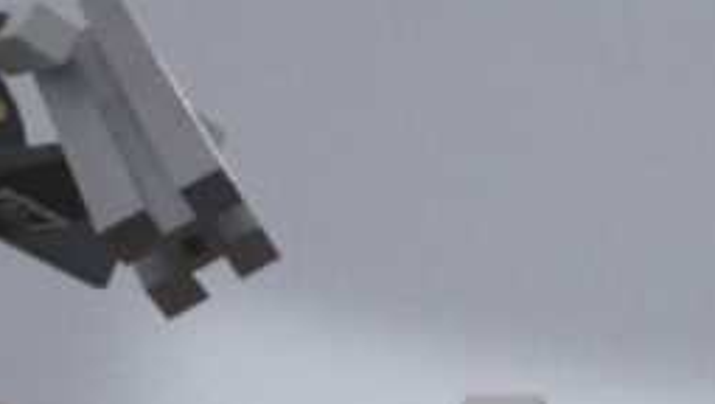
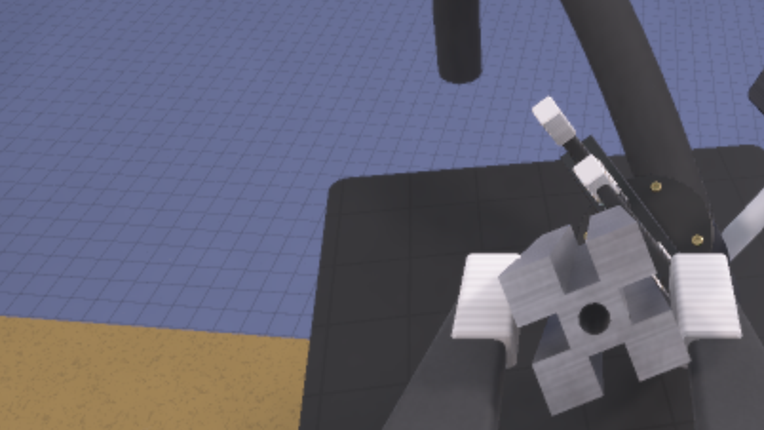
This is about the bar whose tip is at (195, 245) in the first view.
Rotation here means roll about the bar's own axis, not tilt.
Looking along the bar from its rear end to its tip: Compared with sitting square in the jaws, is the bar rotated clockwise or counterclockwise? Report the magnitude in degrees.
21° counterclockwise
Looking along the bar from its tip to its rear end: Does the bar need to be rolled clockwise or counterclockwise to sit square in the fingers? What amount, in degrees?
21° counterclockwise
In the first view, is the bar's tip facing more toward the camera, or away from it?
Toward
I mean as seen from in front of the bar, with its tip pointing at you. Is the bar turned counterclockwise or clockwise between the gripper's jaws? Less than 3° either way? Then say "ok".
Clockwise
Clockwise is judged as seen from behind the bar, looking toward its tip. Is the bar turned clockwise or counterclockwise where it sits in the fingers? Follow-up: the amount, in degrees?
21° counterclockwise
